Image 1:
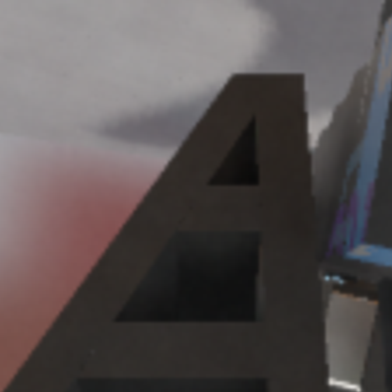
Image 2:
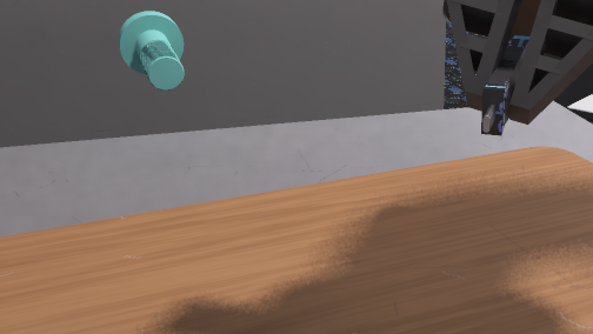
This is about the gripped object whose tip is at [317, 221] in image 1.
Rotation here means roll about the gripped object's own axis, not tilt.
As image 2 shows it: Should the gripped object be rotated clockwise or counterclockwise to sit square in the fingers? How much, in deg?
12° clockwise
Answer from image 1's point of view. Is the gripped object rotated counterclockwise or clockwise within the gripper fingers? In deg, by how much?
12° clockwise
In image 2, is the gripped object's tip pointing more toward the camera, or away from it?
Toward
